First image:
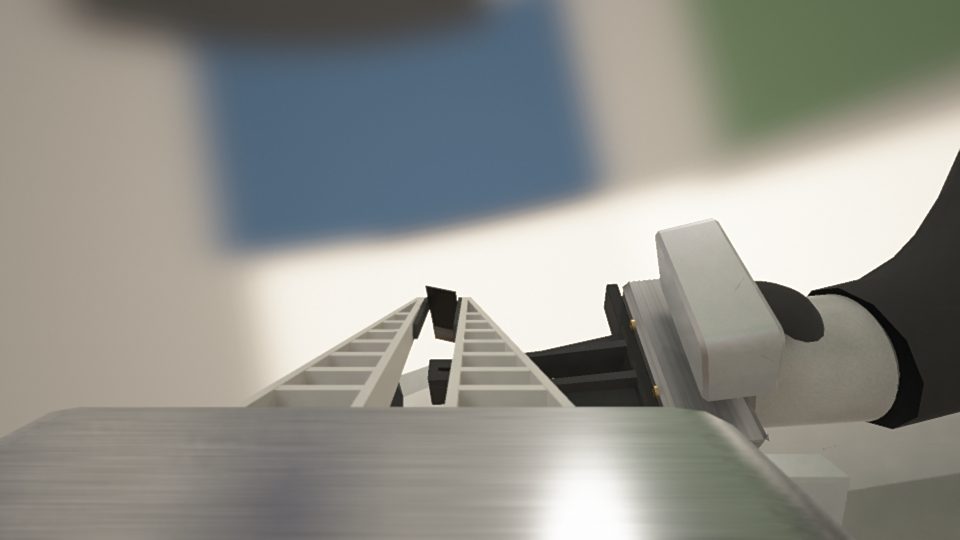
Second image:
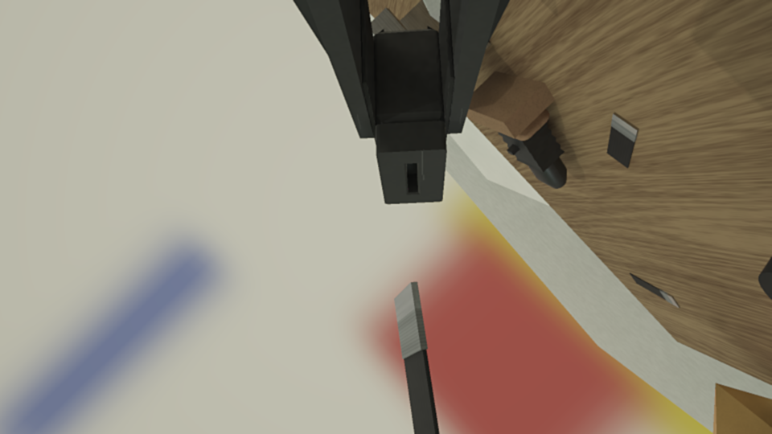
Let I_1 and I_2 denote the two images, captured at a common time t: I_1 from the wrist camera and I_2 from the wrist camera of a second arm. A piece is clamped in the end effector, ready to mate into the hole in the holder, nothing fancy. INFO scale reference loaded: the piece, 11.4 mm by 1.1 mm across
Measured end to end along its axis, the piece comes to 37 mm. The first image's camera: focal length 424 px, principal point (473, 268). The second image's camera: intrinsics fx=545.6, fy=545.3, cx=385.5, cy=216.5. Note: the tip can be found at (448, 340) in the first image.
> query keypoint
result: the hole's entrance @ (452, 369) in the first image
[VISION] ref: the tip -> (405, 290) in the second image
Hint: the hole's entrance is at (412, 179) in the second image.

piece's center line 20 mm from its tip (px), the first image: (444, 314)
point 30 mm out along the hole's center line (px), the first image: (448, 328)
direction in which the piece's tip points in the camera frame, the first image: [0.03, 0.63, 0.78]
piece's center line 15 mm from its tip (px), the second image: (419, 388)
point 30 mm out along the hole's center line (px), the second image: (420, 361)
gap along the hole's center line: 18.9 mm
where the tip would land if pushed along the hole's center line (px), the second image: (400, 182)
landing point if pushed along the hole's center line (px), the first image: (450, 365)

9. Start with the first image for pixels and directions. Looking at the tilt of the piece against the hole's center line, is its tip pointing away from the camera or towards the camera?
away

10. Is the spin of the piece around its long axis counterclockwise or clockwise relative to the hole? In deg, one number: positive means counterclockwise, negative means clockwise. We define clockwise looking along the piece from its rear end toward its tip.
-16

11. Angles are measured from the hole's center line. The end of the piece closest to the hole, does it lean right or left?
It leans right.

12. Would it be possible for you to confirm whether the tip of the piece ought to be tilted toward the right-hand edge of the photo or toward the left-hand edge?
It ought to be tilted toward the left-hand edge.

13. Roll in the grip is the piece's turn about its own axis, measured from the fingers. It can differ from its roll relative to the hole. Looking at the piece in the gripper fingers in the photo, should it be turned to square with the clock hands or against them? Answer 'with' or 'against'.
against

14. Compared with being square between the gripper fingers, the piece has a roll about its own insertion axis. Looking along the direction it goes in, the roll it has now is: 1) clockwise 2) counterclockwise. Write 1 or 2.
1

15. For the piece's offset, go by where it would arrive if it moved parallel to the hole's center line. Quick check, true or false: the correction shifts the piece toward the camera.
True

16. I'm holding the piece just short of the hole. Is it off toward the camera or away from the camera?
It's off away from the camera.
